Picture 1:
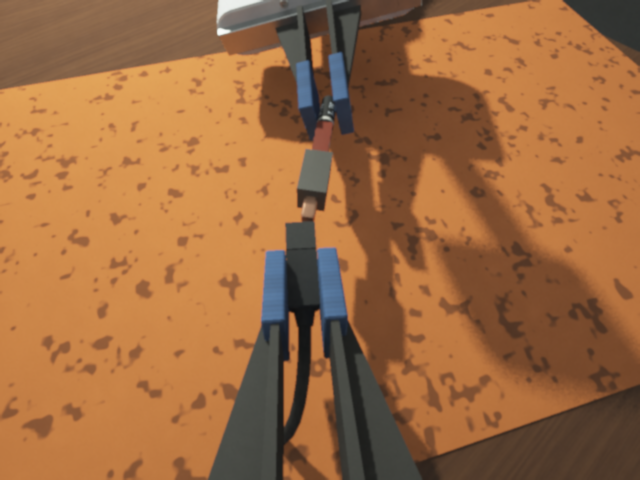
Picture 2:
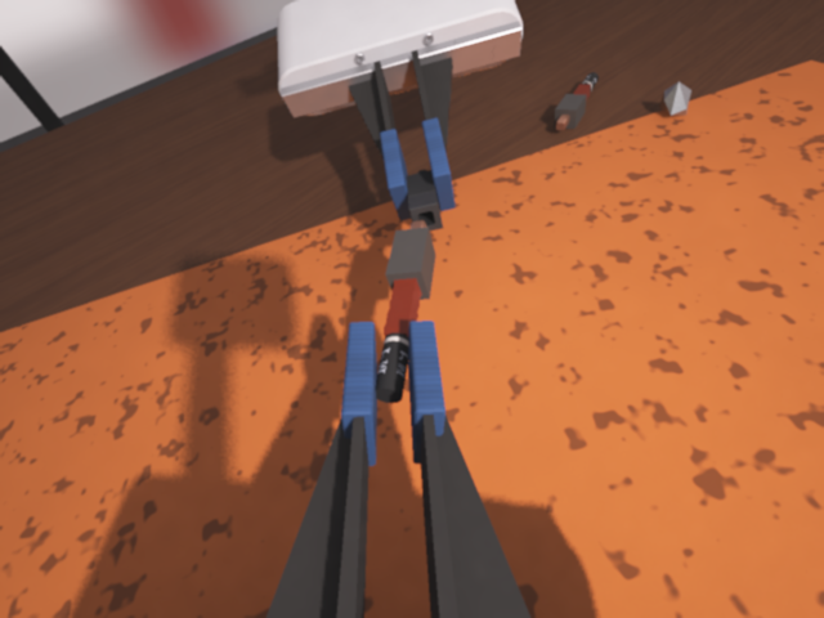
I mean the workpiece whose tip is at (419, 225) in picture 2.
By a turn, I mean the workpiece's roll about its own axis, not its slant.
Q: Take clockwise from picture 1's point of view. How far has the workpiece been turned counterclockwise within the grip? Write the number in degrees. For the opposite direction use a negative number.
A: -16
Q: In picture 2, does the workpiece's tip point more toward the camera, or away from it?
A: away
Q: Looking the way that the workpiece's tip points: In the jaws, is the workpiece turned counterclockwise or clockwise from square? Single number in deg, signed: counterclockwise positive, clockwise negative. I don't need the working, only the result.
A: 16
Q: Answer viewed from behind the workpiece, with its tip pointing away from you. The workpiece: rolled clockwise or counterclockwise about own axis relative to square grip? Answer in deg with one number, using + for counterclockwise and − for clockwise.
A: 16
